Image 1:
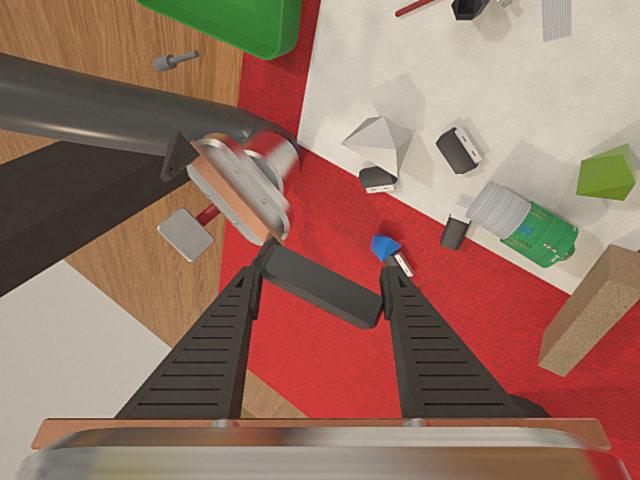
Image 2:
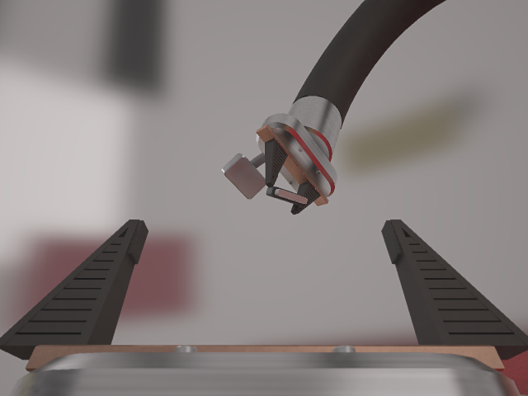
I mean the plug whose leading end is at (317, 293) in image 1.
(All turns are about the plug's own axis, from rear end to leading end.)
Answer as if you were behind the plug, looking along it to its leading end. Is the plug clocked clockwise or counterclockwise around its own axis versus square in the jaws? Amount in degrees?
26° clockwise

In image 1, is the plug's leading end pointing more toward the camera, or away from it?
Away

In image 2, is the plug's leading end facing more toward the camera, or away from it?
Toward

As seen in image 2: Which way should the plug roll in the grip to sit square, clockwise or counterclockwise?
Clockwise
